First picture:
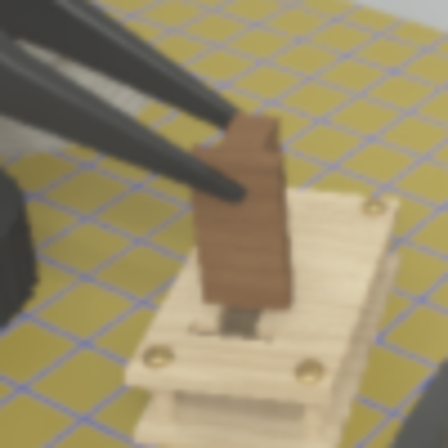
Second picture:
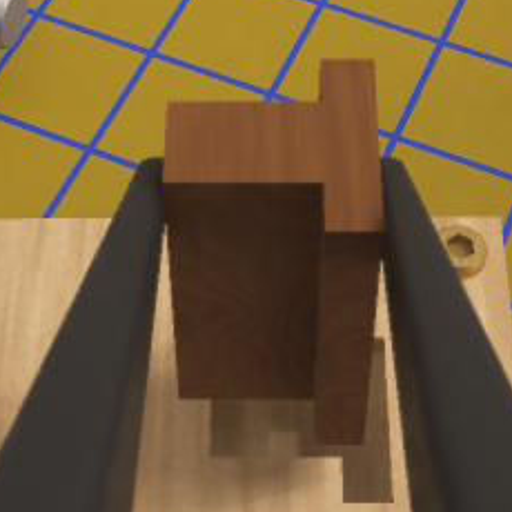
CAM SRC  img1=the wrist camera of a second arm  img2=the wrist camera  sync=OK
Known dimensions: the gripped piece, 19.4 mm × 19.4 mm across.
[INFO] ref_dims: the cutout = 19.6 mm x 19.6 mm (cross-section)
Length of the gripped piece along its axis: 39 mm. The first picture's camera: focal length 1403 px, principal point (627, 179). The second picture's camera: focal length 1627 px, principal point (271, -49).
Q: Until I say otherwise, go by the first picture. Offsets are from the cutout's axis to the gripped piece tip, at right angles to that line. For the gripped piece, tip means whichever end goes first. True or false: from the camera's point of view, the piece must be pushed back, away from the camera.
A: False
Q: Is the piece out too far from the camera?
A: Yes
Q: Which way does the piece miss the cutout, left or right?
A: right
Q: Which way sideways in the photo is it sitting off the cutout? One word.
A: right
